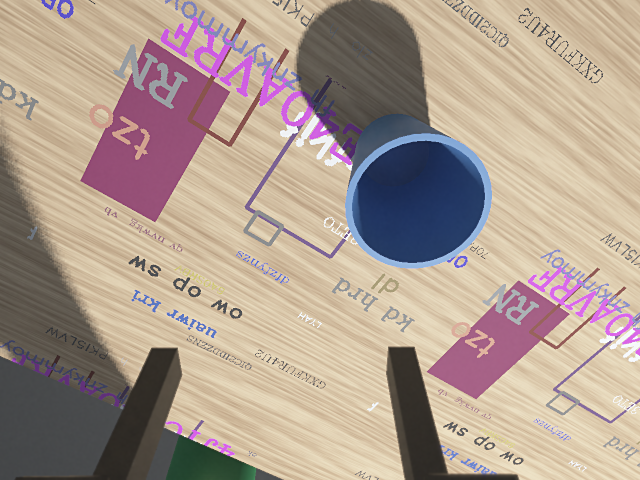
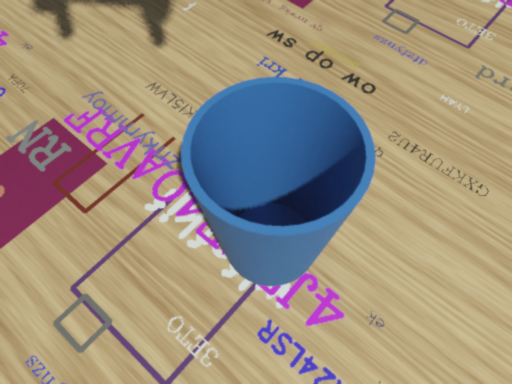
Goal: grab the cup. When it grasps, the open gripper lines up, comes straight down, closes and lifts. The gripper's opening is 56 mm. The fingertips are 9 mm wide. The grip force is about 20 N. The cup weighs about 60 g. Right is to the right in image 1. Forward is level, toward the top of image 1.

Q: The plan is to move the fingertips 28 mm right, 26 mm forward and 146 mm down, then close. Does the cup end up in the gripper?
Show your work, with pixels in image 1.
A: Open fingertips: (299, 128) and (409, 128)
Their height above the table: 69 mm
Way in: a finger hits the cup at (431, 134).
Answer: No

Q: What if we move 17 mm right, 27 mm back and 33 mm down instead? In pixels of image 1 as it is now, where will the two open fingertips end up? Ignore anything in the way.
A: (260, 357) and (418, 356)

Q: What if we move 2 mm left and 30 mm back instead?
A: (187, 439) and (375, 438)

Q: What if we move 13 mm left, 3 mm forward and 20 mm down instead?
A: (151, 309) and (335, 308)

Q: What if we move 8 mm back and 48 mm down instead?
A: (215, 288) and (369, 288)
